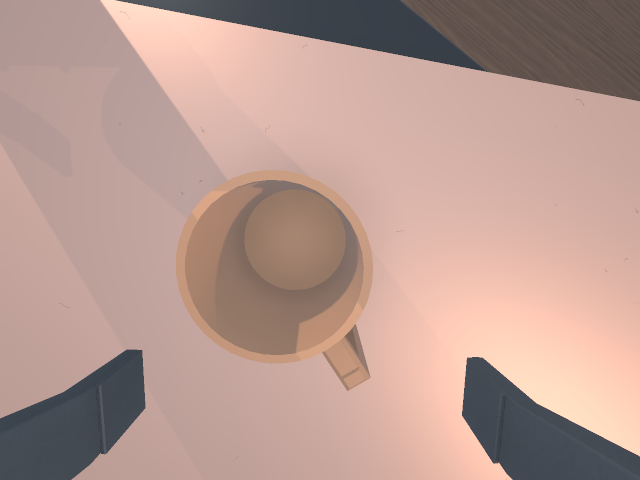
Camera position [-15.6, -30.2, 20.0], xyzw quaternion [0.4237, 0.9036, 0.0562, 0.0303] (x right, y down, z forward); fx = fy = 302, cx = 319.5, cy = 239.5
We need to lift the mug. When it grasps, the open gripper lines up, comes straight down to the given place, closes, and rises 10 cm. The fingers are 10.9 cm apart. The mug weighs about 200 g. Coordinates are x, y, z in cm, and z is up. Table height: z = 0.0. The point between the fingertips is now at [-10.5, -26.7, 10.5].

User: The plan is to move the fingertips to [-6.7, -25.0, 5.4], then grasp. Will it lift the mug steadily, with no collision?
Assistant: No.

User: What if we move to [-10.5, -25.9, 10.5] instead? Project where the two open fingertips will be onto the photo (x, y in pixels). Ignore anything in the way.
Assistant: [163, 393] and [481, 400]

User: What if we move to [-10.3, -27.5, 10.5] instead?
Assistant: [122, 369] and [442, 376]

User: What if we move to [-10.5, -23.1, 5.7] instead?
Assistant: [256, 366] and [471, 371]
